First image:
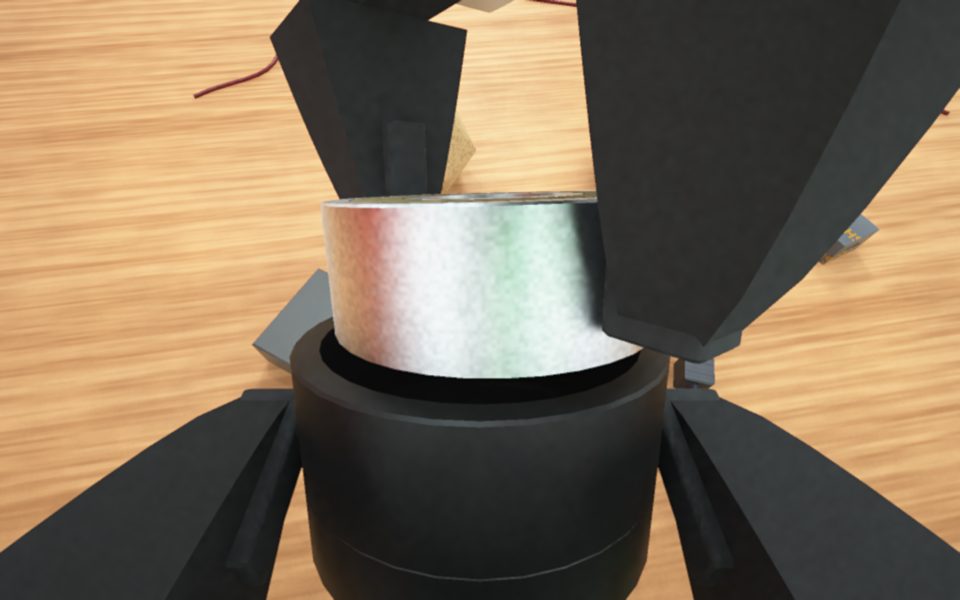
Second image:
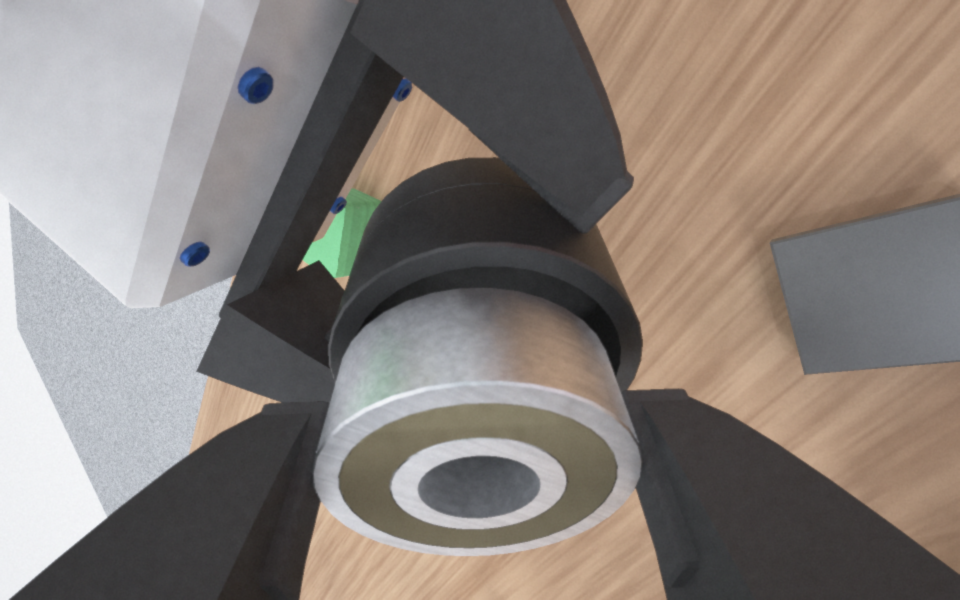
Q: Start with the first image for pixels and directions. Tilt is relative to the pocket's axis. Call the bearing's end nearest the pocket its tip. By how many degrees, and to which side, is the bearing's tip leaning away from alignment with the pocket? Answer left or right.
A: 2 degrees, right
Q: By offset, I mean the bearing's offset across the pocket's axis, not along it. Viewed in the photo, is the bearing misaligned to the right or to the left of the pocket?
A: Right
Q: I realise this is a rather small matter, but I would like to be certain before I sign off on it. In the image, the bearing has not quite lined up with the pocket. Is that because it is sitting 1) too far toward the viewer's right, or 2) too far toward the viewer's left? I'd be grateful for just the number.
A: 1
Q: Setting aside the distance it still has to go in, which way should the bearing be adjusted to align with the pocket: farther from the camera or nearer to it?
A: Farther
